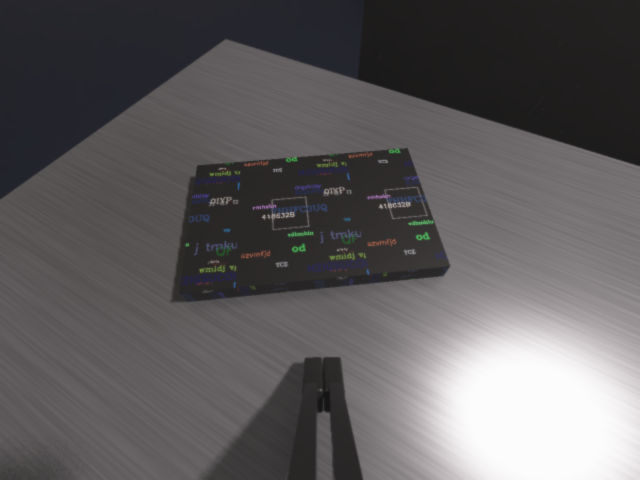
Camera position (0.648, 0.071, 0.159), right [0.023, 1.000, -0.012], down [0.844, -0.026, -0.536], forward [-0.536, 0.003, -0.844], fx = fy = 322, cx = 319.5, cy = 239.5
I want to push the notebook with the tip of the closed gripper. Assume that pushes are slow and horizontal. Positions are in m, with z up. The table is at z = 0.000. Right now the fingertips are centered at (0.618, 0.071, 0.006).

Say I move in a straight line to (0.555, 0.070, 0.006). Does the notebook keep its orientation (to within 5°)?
Yes.
